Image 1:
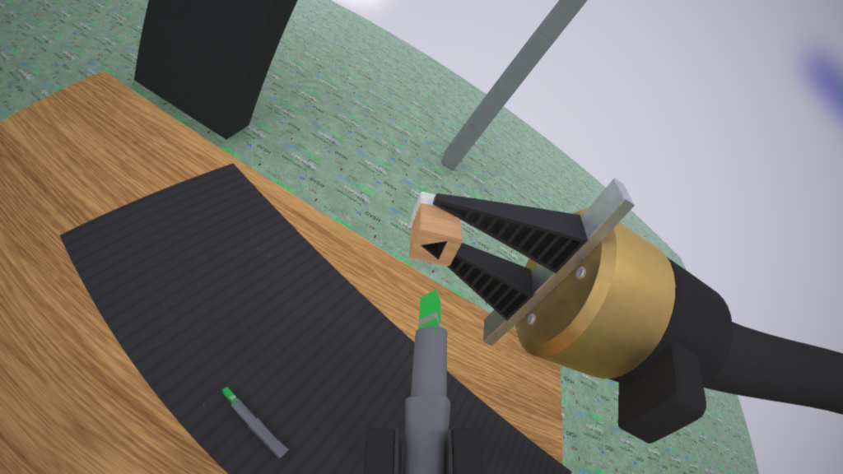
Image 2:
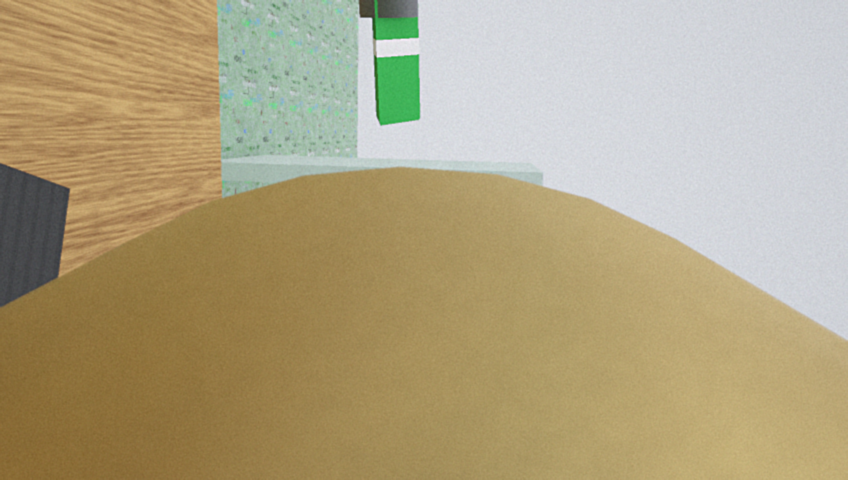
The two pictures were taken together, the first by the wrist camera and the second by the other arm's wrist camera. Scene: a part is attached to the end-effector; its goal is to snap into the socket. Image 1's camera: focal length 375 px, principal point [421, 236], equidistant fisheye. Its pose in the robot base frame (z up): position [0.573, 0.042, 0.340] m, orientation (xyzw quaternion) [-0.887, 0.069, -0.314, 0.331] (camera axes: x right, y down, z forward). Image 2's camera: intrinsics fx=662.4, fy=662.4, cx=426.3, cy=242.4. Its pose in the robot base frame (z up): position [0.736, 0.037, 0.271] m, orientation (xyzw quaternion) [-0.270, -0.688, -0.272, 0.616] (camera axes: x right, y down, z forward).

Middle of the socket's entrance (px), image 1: [435, 248]
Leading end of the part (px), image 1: [432, 296]
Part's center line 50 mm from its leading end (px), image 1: [426, 440]
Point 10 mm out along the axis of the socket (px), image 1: [435, 268]
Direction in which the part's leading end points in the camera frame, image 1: [0.05, -0.68, 0.73]
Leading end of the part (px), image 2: [392, 121]
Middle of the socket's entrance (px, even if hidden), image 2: [414, 242]
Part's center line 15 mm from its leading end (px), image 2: [388, 15]
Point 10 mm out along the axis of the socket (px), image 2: [415, 183]
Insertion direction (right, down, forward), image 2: [-0.01, 0.93, 0.37]
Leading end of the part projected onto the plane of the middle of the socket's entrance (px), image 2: [392, 243]
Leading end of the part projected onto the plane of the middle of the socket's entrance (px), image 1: [432, 255]
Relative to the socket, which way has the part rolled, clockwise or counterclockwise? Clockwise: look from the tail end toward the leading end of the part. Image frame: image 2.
Counterclockwise
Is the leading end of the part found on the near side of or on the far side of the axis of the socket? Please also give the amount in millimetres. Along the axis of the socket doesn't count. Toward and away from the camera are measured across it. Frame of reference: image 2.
Near side, 0.3 mm
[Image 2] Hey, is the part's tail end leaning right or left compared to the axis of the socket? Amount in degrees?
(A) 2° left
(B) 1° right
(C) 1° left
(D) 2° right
A
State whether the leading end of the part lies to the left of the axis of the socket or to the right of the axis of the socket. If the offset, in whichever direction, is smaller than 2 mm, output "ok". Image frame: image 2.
Left
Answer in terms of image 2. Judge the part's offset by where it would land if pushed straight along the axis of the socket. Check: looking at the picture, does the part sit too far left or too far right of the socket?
Too far left
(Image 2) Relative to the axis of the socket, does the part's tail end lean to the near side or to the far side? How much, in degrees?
Far side, 2°
